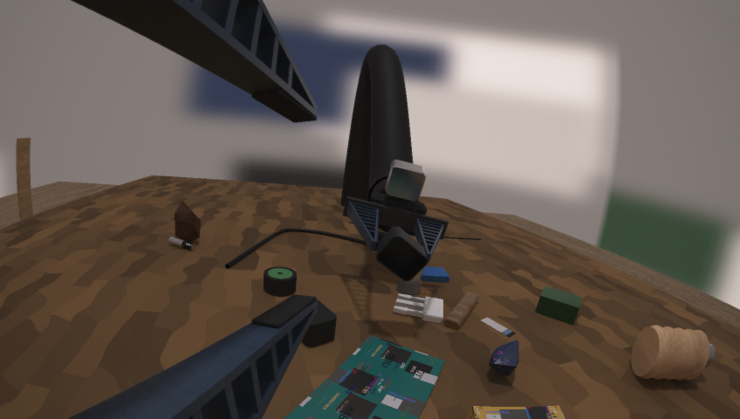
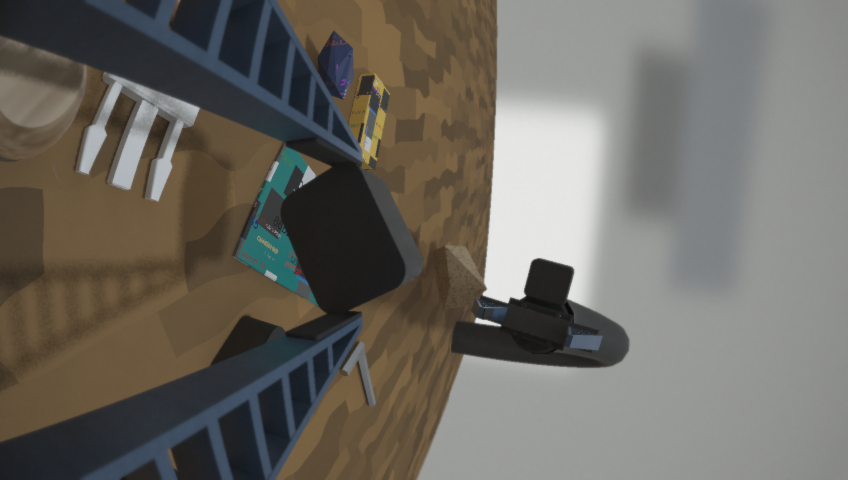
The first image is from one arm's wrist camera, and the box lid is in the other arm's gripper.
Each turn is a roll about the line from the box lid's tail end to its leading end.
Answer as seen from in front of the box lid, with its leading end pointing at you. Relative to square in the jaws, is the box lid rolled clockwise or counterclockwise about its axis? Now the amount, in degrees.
Clockwise, 26.5°
